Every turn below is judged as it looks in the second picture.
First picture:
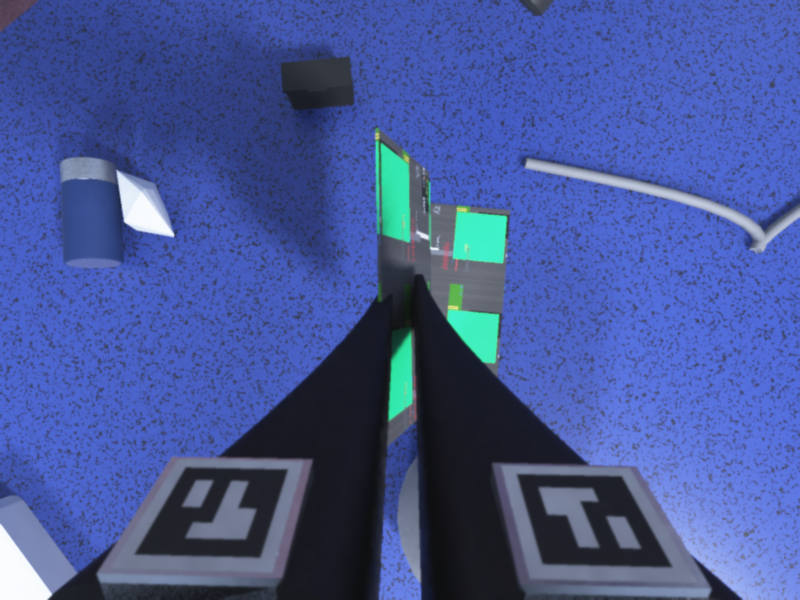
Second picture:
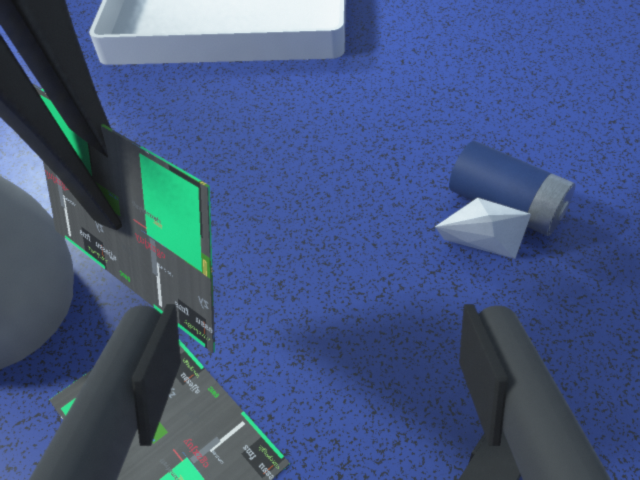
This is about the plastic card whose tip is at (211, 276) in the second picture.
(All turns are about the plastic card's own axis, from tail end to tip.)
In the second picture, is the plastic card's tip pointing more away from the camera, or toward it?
Toward
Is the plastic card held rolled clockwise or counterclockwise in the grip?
Clockwise
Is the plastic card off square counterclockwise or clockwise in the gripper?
Clockwise
